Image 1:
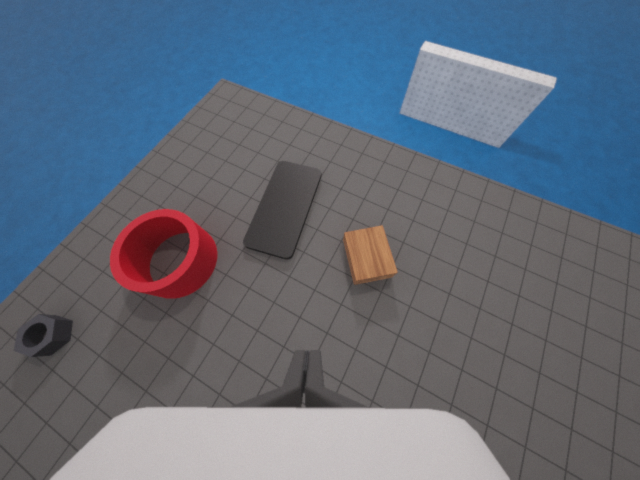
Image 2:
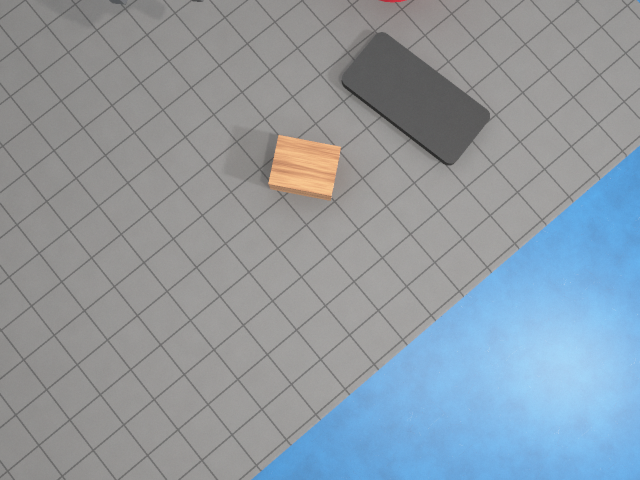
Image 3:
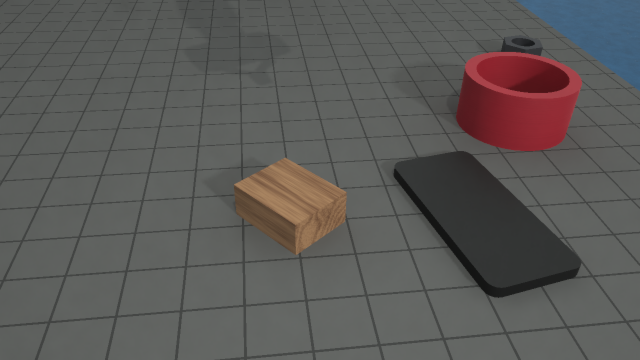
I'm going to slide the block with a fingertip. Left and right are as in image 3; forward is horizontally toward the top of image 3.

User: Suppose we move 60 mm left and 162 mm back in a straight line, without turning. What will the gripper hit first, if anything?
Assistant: Nothing
